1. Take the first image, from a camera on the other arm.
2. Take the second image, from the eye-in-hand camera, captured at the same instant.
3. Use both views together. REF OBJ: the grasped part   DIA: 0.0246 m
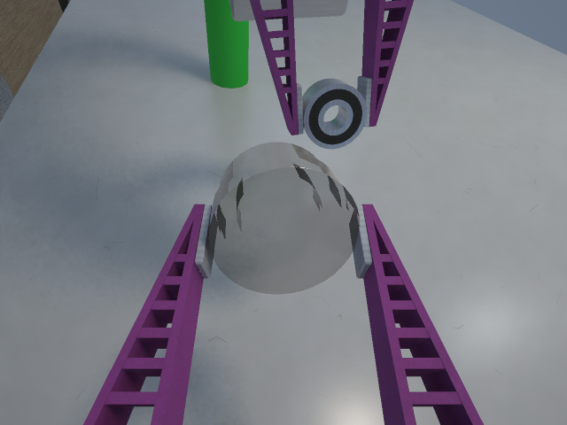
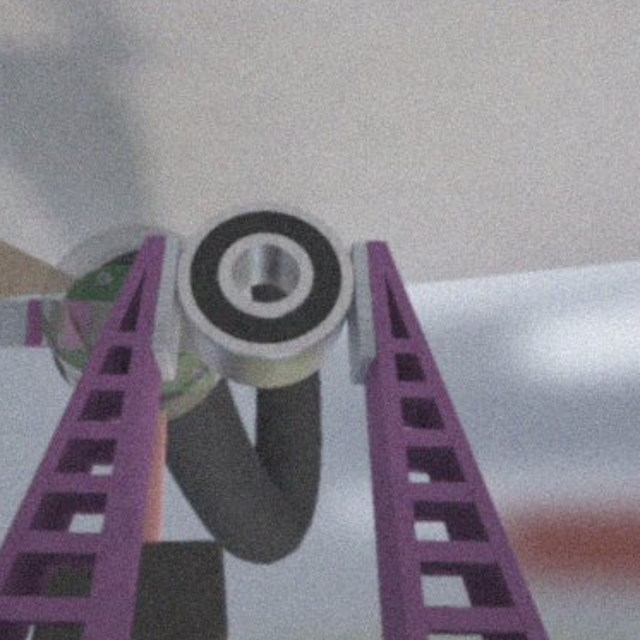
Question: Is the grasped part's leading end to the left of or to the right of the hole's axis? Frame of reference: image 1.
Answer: Right
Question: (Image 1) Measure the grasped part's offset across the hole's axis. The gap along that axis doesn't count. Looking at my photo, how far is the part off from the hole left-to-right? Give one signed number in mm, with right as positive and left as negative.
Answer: +26 mm
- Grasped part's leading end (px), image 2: [264, 310]
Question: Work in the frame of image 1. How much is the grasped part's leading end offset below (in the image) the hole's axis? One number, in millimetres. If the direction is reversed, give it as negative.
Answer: -18
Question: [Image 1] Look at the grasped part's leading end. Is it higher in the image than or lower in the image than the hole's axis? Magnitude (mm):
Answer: Higher, 18 mm
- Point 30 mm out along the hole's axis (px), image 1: [266, 163]
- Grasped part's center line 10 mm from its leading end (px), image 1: [328, 111]
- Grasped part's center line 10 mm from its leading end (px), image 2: [265, 279]
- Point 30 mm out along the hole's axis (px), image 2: [97, 206]
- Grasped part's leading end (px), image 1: [335, 118]
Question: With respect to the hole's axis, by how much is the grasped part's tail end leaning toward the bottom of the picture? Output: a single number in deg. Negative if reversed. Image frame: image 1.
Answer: -2
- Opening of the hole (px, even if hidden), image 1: [275, 196]
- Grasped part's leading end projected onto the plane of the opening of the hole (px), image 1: [360, 137]
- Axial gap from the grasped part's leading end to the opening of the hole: 26 mm
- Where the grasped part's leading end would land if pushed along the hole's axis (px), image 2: [262, 374]
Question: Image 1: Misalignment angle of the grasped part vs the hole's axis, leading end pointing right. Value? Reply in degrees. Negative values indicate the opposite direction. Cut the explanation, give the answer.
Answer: 0
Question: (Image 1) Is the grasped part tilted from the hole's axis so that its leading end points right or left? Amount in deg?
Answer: 0°
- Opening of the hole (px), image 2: [129, 295]
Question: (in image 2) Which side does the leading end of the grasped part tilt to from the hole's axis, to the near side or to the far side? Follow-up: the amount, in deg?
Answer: Far side, 2°
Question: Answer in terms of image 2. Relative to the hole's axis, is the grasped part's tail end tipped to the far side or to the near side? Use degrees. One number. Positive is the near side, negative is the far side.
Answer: 2
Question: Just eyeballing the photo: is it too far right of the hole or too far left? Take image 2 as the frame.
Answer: It's too far right.
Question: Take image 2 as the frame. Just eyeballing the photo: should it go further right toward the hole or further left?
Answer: It should go further left.
